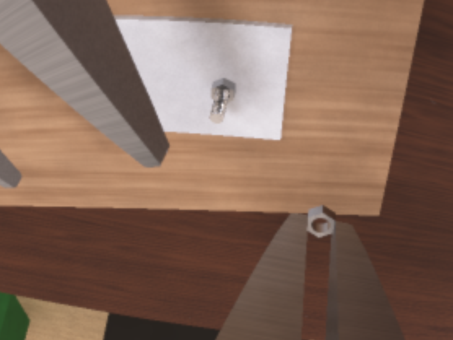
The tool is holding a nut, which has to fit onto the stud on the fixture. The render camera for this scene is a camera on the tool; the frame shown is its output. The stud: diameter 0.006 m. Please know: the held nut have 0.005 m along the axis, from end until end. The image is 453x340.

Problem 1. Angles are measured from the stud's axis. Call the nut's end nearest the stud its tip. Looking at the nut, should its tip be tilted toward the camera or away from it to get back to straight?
toward
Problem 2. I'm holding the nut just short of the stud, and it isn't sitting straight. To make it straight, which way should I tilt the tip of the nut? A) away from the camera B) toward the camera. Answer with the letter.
B
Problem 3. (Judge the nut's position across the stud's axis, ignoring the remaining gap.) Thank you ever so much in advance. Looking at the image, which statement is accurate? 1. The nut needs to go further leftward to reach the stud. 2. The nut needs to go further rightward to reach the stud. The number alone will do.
1
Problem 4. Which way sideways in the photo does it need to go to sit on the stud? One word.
left
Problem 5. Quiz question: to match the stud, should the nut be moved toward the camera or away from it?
Toward it
